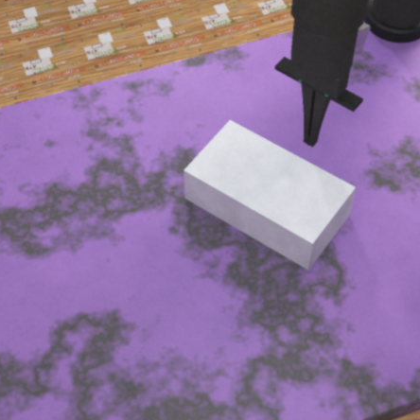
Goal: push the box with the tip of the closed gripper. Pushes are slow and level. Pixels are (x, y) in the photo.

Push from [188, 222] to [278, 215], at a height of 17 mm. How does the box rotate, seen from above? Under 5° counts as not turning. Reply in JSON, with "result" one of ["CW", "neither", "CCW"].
{"result": "CCW"}
